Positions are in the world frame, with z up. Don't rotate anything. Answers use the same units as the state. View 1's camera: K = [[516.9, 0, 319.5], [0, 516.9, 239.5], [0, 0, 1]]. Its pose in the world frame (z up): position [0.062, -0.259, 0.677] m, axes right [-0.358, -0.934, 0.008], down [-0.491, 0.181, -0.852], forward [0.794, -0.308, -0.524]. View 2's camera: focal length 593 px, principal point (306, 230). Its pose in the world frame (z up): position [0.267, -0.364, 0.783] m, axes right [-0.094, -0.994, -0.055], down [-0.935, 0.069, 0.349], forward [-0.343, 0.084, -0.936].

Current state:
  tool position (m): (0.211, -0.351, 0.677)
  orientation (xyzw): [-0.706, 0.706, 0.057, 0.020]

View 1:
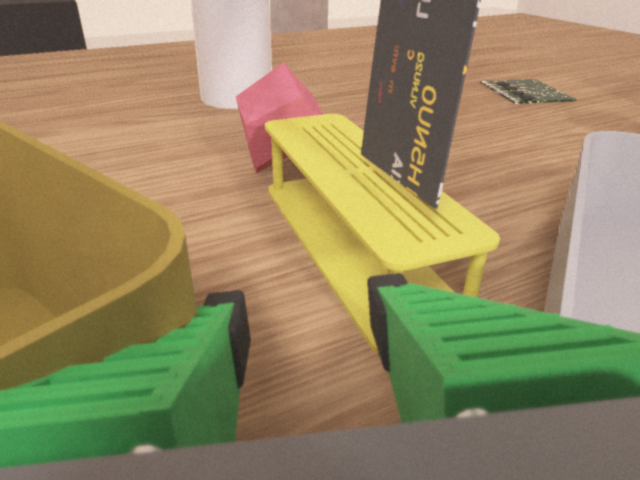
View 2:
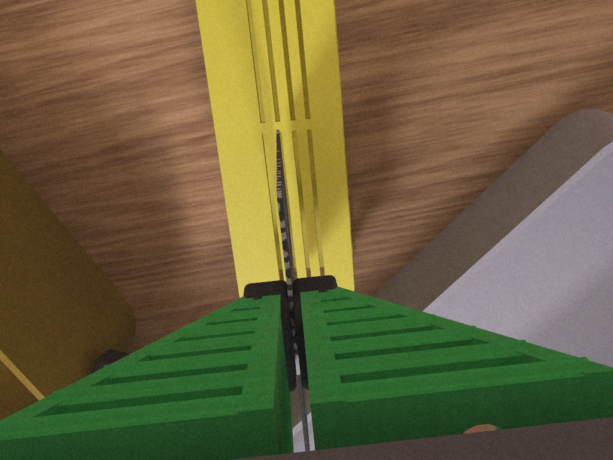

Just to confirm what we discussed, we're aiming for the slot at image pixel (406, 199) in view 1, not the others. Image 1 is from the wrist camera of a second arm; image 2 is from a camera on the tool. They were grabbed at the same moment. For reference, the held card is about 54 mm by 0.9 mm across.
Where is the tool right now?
(0.211, -0.351, 0.677)
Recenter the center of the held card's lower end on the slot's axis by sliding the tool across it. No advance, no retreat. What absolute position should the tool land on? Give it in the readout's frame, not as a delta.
(0.209, -0.355, 0.677)
